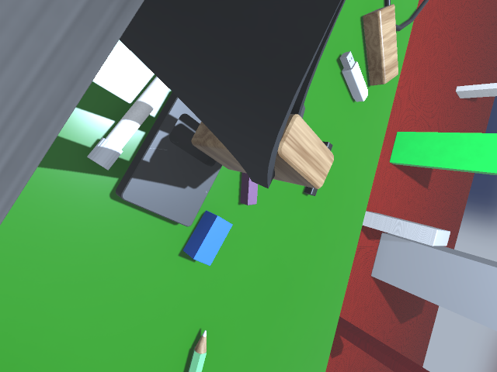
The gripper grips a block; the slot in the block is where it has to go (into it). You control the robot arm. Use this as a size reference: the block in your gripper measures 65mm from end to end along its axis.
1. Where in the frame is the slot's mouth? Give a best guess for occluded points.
(198, 141)

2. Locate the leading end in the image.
(217, 144)

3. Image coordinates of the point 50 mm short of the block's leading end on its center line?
(281, 151)

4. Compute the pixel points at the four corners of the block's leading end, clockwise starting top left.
(204, 118), (241, 147), (230, 169), (190, 142)

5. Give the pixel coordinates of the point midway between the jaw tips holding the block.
(274, 156)

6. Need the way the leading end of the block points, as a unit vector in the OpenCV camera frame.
[-0.63, -0.18, 0.76]

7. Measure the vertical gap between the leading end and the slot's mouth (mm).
9 mm

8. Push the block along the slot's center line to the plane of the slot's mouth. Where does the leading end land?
(209, 144)

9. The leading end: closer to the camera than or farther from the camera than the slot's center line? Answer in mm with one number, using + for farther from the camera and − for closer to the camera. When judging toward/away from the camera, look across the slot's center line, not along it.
7

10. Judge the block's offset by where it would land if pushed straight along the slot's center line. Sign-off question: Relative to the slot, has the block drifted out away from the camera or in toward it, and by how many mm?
Out away from the camera, 7 mm

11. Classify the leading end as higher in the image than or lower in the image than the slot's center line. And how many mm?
lower, 1 mm

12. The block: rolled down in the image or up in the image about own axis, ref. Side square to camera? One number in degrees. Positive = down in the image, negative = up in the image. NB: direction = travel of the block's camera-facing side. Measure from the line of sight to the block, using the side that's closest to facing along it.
-27
